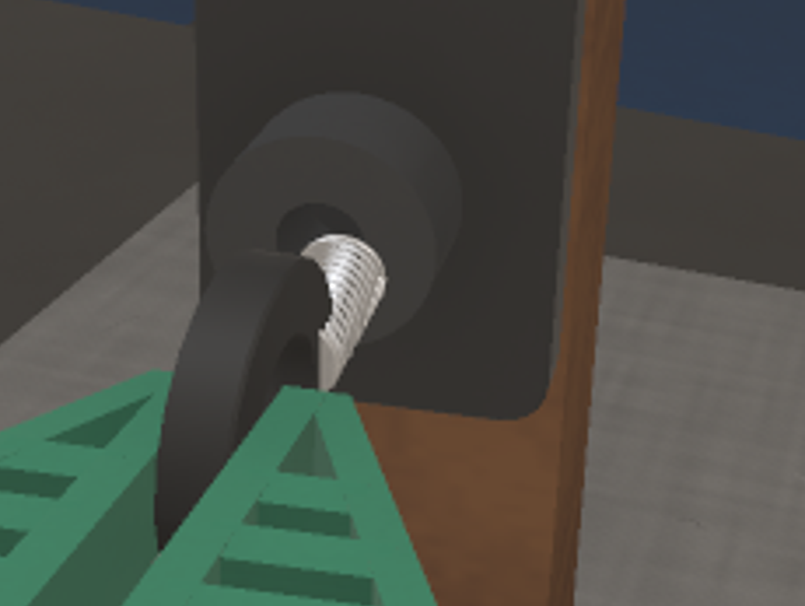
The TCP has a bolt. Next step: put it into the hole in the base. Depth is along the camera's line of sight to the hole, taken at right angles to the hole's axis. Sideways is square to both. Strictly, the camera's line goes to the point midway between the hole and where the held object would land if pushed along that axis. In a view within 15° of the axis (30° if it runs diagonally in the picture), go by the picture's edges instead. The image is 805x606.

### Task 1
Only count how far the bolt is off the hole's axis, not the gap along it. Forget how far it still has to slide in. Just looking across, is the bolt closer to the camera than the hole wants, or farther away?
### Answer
closer
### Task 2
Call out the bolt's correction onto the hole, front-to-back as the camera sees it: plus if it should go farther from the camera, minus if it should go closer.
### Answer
+4.5 mm
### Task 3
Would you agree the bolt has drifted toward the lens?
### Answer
Yes
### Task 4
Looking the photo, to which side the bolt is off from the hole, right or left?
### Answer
Right
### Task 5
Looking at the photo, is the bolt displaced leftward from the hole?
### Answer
No
